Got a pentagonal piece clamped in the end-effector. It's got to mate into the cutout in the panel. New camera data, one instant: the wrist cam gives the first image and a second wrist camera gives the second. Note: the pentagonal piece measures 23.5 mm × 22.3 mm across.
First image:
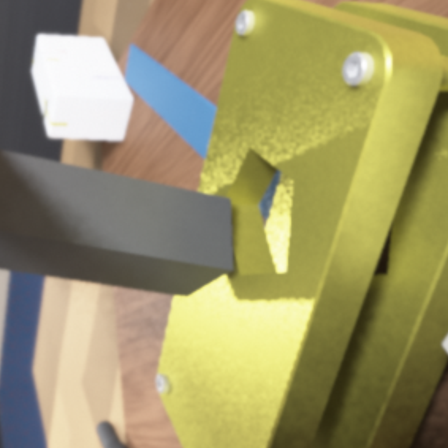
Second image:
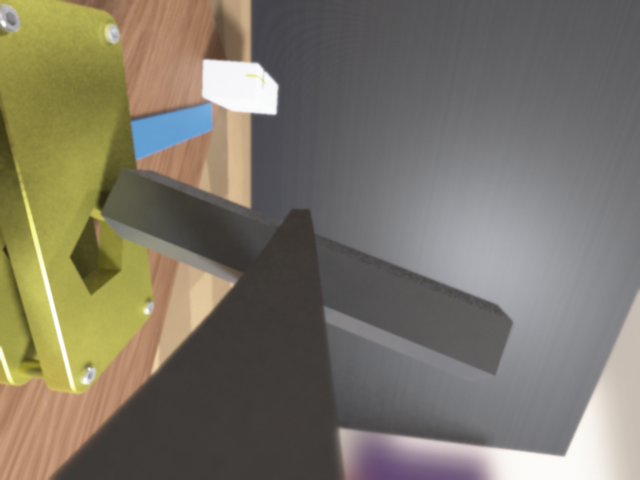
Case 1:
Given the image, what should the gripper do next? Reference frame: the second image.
Swing the pentagonal piece's rear end 16° up in the image and 2° farther from the camera, pivoting on its tip. Turn it 22° clockwise, as seen from its rear end. Move the pentagonal piece 16 mm down in the image and 5 mm closer to the camera. Then guide it straight in.
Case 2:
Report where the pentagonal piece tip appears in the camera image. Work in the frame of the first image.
[201, 241]
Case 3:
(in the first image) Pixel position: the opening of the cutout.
[256, 215]
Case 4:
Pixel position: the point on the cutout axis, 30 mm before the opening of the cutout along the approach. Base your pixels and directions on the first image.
[100, 210]
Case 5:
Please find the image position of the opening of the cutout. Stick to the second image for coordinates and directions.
[101, 250]
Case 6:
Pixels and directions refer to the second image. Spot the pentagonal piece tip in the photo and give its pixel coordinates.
[127, 199]
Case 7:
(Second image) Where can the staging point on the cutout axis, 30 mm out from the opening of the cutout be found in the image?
[200, 261]
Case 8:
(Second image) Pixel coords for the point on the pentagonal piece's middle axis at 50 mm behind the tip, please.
[275, 258]
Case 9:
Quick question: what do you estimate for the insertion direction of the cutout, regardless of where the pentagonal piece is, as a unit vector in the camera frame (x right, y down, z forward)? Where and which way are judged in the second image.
[-0.99, -0.10, 0.06]
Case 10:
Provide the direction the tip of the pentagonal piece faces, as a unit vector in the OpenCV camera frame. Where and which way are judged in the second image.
[-0.93, -0.36, 0.10]
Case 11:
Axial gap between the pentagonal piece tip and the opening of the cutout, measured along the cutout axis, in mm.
3 mm
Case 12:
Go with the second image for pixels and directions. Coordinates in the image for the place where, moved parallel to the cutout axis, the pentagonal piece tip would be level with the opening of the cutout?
[117, 198]
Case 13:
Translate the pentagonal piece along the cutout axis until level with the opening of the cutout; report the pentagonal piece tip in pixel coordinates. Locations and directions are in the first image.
[216, 241]
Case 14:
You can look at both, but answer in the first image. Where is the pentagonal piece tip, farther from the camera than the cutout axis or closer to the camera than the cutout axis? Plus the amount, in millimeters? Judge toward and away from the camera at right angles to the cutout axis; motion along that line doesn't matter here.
Farther, 16 mm
